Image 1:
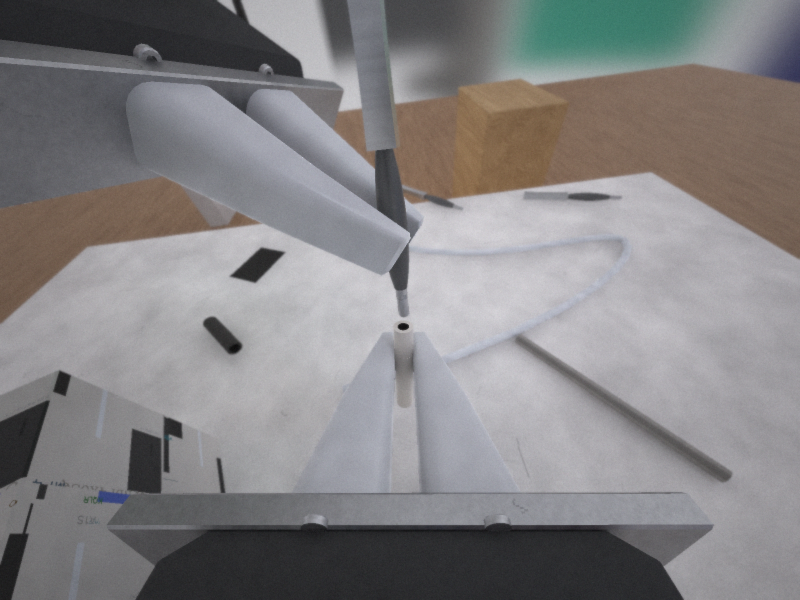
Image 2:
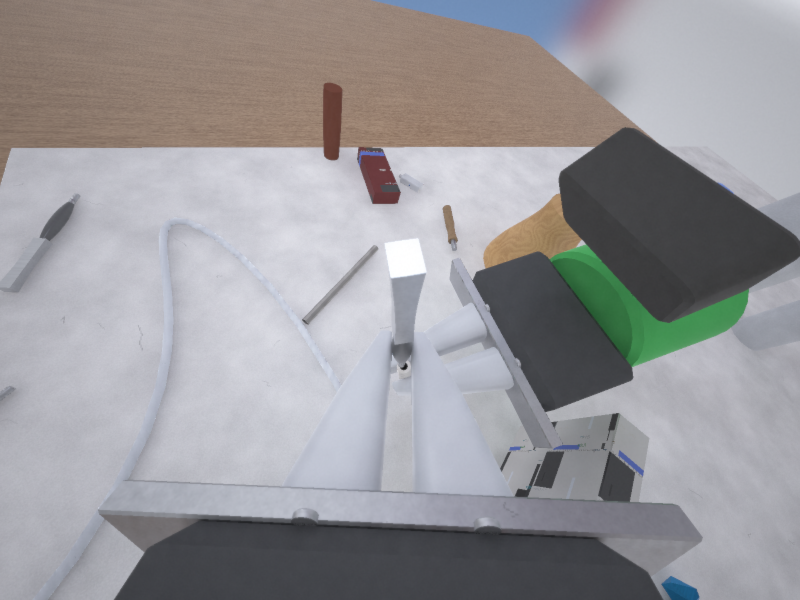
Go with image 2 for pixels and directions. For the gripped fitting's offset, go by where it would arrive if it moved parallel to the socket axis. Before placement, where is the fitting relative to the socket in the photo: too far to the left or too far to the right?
It's too far to the left.
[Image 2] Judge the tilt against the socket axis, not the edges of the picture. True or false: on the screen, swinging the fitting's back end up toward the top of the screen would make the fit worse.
False
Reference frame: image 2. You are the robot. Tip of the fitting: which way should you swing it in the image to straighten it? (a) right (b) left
a
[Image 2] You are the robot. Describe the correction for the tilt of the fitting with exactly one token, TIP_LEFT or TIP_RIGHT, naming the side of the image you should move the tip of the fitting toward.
TIP_RIGHT
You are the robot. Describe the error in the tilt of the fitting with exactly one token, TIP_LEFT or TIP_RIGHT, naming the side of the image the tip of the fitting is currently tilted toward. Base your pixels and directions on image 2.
TIP_LEFT
